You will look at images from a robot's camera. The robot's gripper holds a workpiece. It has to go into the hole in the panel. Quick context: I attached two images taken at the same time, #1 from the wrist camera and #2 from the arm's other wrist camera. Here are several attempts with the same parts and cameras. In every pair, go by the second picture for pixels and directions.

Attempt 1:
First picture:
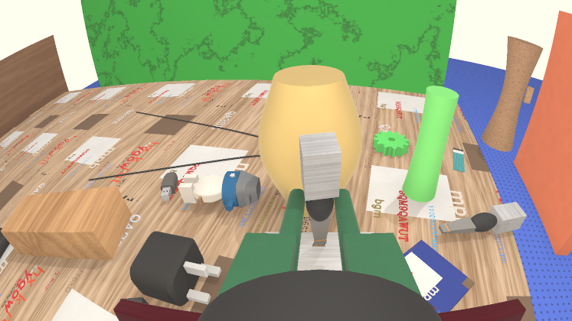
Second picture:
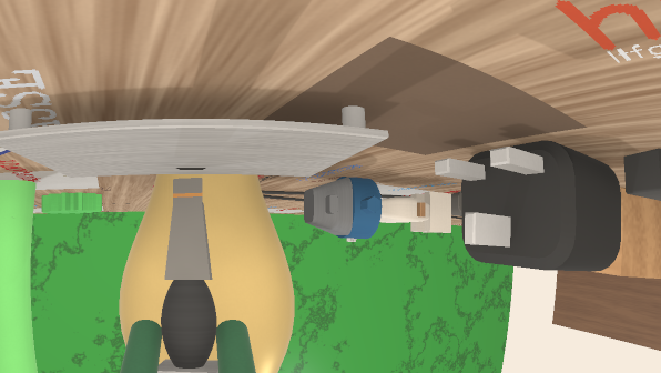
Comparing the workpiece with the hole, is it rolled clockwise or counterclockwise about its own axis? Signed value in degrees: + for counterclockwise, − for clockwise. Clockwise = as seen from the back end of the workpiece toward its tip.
9
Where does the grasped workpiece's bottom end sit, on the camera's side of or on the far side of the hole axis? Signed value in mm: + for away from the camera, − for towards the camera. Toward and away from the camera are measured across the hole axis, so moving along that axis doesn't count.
-1.2

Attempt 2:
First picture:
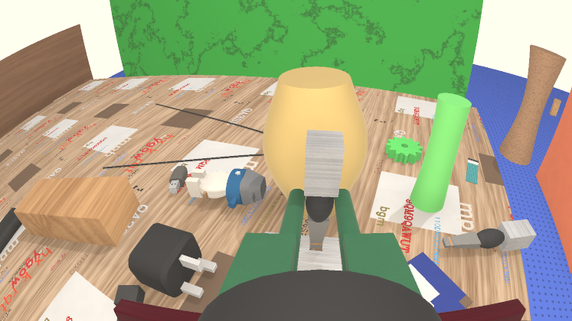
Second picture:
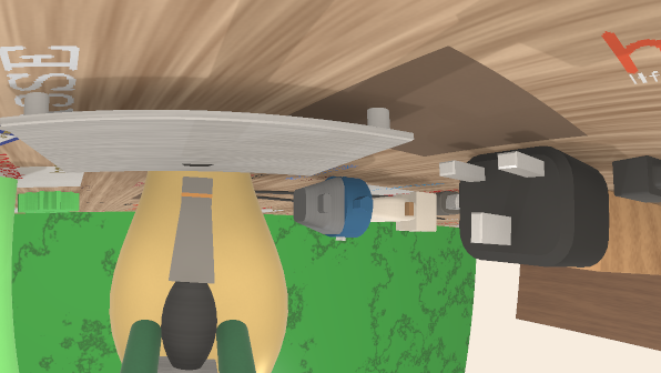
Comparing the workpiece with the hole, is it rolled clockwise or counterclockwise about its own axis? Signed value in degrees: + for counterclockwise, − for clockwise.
6
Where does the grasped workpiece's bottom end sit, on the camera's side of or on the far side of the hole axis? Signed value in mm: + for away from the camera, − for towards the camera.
-1.7

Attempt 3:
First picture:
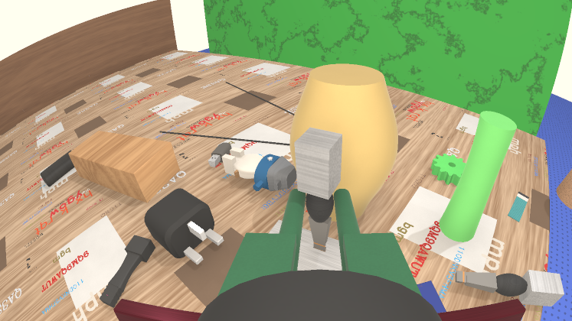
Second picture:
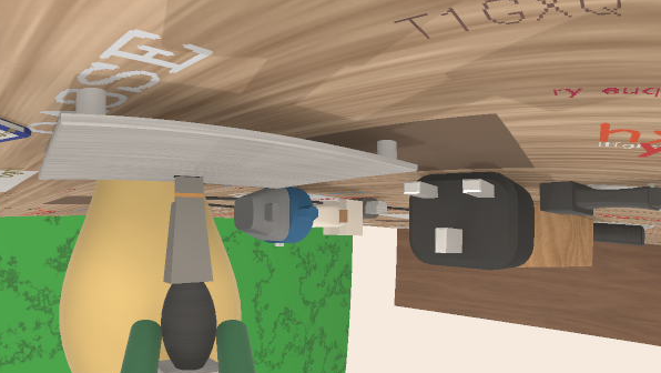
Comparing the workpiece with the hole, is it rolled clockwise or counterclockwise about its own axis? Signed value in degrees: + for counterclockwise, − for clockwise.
0
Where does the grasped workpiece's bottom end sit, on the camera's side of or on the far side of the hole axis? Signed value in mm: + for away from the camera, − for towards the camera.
0.0

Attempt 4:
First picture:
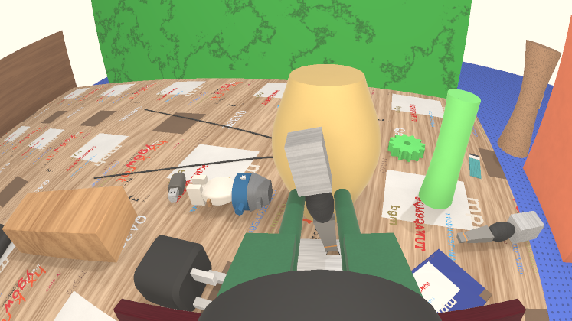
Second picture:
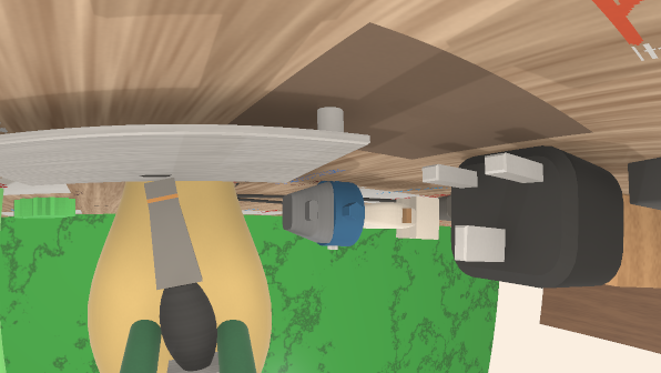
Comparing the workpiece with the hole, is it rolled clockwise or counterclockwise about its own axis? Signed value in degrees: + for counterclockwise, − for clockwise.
2
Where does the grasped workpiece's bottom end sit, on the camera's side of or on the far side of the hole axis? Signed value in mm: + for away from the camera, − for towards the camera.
1.3

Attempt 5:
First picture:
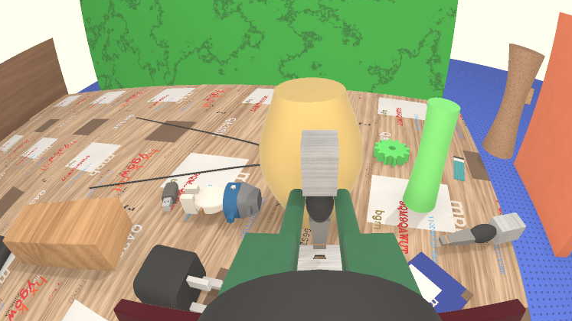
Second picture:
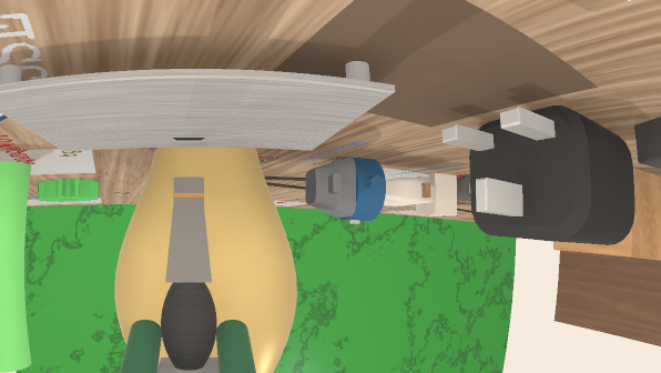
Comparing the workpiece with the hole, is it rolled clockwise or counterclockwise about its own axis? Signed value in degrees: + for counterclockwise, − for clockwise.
0
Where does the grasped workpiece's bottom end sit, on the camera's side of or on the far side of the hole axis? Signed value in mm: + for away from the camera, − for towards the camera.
0.0

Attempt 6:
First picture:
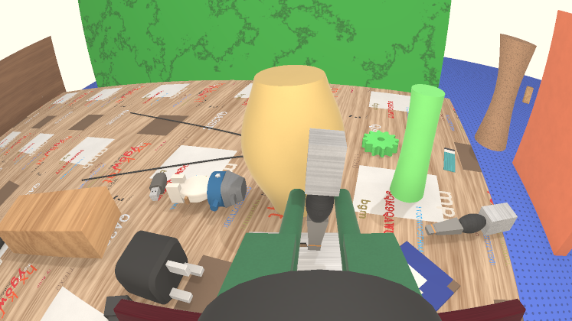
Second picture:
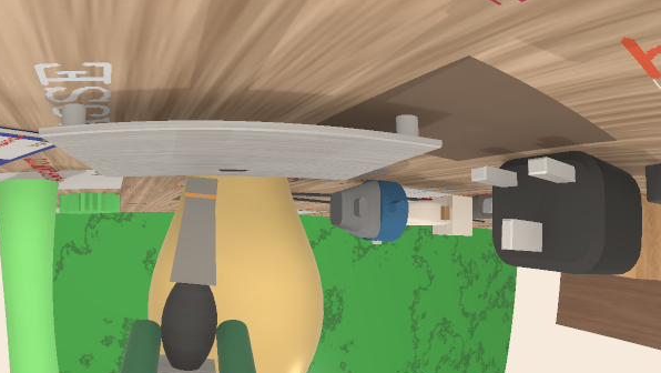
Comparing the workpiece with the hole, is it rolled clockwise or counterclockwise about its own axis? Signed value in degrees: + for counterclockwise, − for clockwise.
0
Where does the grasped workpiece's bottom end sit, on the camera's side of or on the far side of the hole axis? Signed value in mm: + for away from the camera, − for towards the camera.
-6.5
